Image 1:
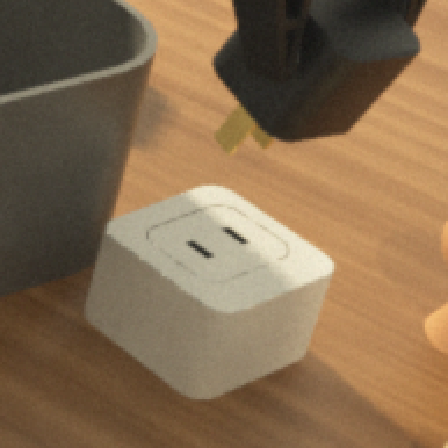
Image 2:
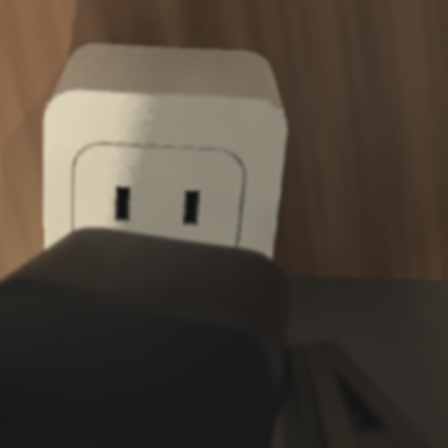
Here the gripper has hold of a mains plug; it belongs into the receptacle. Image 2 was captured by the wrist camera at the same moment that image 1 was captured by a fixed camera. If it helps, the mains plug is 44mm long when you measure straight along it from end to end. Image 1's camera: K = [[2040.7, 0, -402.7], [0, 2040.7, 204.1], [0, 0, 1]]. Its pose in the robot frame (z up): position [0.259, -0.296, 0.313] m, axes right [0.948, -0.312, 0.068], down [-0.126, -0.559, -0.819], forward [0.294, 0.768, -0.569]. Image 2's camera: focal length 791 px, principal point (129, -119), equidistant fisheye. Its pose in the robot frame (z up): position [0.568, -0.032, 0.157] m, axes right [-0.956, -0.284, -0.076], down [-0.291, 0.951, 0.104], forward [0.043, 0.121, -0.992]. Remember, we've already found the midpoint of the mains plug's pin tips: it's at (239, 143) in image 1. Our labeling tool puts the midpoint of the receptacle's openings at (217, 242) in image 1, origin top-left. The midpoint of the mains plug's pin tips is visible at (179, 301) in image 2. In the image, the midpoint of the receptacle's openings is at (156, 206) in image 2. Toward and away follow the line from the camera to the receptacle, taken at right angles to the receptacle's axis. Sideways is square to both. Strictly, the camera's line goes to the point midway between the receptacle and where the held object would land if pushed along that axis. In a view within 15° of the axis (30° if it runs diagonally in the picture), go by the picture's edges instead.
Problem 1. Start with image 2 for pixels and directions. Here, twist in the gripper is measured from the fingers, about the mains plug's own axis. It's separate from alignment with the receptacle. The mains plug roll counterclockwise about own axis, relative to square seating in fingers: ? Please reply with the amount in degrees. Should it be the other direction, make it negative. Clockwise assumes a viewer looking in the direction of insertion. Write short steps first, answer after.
Across its tip, its midline runs from (132, 293) to (226, 308)
Square in the fingers, that would run from (132, 297) to (227, 304)
So it's rolled about 5° clockwise
Answer: -5
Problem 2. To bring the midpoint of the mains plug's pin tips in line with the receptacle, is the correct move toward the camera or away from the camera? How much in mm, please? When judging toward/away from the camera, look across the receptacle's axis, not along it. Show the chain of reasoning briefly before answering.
Image 2: tip at (179, 301), receptacle at (156, 206)
Image 1: tip at (239, 143), receptacle at (217, 242)
Let g be the gap along the axis, d the offset away from image 2's camera, and s the offset to the right in image 2
s ≈ 4.7 mm
In image 2 it looks 14.4 mm out along the axis: 0.49 g + 0.87 d - 0.03 s = 14.4
In image 1 it looks 24.1 mm out along the axis: 0.84 g + 0.3 d - 0.45 s = 24.1
Solving: g = 31.6 mm, d = -1.1 mm
Answer: 1.1 mm away
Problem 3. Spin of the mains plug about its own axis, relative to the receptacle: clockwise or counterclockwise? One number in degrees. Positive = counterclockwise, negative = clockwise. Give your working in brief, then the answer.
Across its tip, its midline runs from (132, 293) to (226, 308)
Matched to the receptacle, that would run from (132, 295) to (226, 306)
So it's rolled about 2° clockwise
Answer: -2
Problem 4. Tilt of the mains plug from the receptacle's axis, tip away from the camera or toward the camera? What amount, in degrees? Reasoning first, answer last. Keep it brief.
Tip at (179, 301)
30 mm back along its center line: (138, 375)
If it were straight, that would be at (173, 442)
The difference has a component of 54.4 px toward the camera
At about 5.83 px/mm, that's 54.4 / 5.83 = 9.3 mm
Its rear end leans asin(9.3 / 30) = 18° that way, so its tip points away from the camera
Answer: 18° away
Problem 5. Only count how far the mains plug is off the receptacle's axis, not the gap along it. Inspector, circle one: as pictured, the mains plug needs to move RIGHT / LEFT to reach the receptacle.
Left
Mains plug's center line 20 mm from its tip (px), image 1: (288, 85)
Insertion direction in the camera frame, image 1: [-0.07, 0.82, 0.57]
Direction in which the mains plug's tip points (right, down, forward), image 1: [-0.36, 0.65, 0.67]
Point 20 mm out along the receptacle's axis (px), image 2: (151, 264)
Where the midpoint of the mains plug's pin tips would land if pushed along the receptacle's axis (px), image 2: (182, 202)
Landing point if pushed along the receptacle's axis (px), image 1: (207, 249)
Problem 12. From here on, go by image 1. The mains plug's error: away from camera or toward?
Toward the camera.
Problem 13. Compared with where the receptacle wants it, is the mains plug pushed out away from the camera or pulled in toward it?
Pulled in
